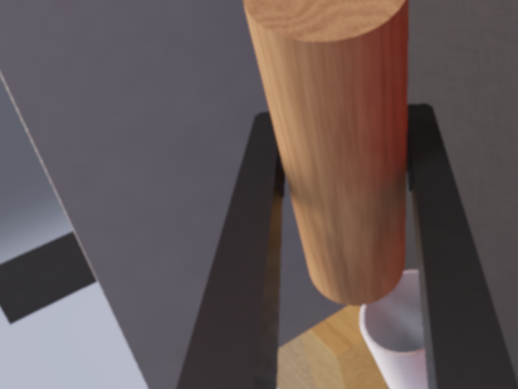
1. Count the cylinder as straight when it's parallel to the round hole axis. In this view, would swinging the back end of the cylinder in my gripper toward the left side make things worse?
No
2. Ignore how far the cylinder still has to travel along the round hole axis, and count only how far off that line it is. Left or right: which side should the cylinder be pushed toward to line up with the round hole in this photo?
right
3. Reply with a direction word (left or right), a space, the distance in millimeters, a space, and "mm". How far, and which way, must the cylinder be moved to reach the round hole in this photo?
right 8.1 mm
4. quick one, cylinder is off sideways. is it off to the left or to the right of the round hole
to the left
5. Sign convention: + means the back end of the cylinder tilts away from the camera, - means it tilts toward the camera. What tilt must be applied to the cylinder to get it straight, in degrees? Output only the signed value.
+15
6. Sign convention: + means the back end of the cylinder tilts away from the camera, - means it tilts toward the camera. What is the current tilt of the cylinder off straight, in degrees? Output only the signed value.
-15
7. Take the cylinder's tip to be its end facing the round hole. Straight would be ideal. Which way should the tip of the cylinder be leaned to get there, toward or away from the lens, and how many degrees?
Toward the lens, 15°
